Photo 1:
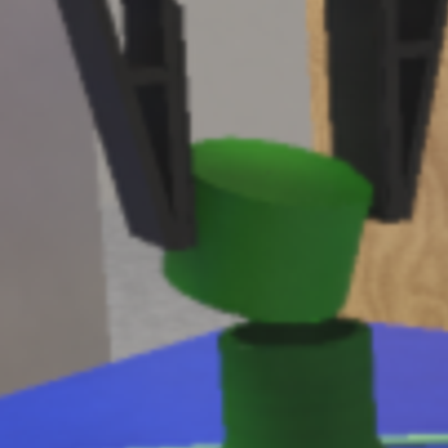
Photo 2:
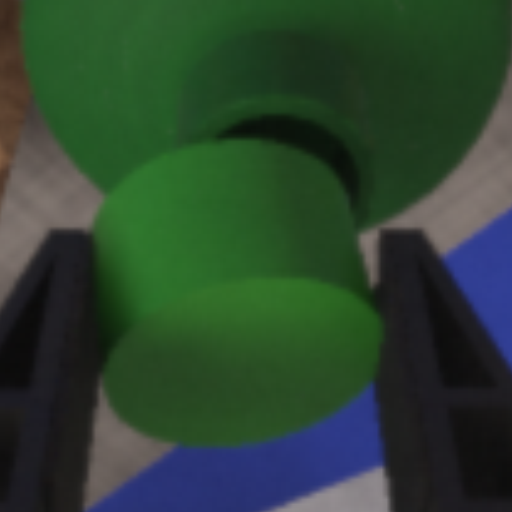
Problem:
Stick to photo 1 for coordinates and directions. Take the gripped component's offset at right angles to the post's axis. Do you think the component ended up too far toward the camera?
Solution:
Yes
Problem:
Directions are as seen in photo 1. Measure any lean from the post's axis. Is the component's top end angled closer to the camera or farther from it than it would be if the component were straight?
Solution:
It's angled closer to the camera.
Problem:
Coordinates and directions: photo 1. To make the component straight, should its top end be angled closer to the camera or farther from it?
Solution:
It should be angled farther from the camera.
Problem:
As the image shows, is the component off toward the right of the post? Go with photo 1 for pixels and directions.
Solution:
No
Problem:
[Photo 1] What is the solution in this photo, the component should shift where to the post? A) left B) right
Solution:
B
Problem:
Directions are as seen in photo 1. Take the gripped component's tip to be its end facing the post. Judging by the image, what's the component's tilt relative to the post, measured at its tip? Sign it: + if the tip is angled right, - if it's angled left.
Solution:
-13.8°
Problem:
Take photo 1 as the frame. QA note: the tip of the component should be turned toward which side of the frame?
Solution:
Right
